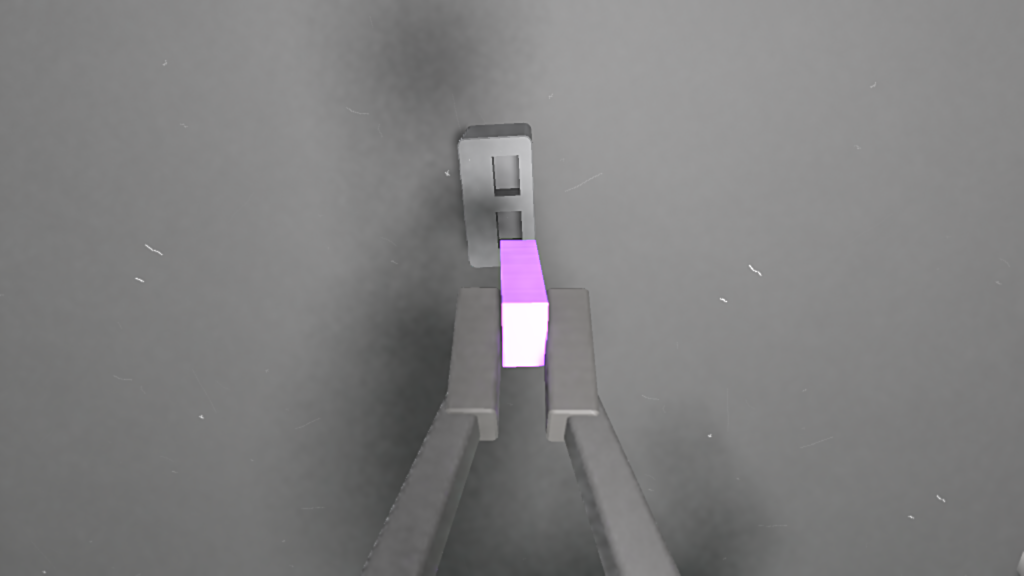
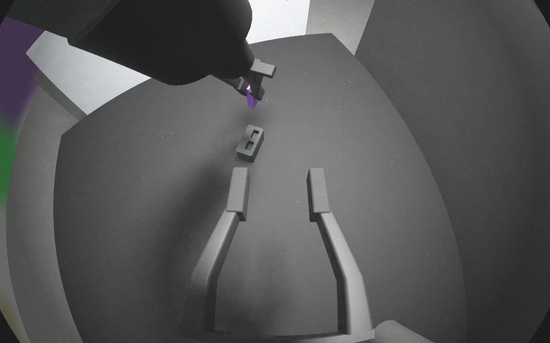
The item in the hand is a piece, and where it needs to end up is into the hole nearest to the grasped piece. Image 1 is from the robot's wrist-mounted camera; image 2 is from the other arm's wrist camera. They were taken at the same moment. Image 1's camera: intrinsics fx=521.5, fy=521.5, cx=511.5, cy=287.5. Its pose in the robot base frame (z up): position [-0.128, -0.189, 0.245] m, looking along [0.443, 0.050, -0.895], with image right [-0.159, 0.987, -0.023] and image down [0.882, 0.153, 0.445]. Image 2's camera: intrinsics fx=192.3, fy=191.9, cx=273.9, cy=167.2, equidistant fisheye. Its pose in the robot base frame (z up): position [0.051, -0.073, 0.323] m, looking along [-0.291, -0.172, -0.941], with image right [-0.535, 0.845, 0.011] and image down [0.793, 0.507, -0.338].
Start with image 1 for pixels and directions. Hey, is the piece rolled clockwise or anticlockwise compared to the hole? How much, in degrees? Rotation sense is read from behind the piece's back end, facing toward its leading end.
clockwise, 3°
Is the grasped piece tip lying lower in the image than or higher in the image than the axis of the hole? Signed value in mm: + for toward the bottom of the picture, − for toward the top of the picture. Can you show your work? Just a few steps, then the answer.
Leading end at [517, 266], hole at [506, 176]
Gap along the axis ≈ 88.7 mm
Pushed straight in, it lands at [520, 178]
Its miss has a component of 2.4 px toward the bottom of the picture
Scale that way ≈ 2.39 px/mm
Offset = 2.4 / 2.39 = 1.0 mm
So: +1.0
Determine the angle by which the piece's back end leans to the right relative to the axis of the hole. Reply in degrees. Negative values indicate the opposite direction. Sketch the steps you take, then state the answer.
Leading end at [517, 266]
30 mm back along its center line: [523, 323]
If it were straight, that would be at [515, 324]
The difference has a component of 7.8 px to the right
At about 4.76 px/mm, that's 7.8 / 4.76 = 1.6 mm
Its back end leans asin(1.6 / 30) = 3° that way, so its leading end points to the left
So: +3
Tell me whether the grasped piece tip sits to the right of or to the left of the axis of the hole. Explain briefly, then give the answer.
Leading end at [517, 266], hole at [506, 176]
Gap along the axis ≈ 88.7 mm
Pushed straight in, it lands at [520, 178]
Its miss has a component of 14.3 px to the right
Scale that way ≈ 2.42 px/mm
Offset = 14.3 / 2.42 = 5.9 mm
So: right
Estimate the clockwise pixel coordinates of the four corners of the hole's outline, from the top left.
[491, 156], [518, 155], [520, 195], [494, 196]
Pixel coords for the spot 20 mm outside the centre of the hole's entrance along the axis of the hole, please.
[504, 189]
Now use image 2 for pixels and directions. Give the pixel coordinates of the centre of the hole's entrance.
[254, 134]
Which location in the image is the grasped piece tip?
[253, 103]
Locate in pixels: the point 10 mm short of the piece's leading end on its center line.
[253, 99]
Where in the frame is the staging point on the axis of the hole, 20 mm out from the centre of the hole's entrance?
[253, 128]
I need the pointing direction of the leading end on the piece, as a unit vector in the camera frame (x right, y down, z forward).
[-0.06, 0.32, 0.94]
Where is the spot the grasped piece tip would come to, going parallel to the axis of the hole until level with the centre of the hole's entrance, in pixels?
[257, 135]
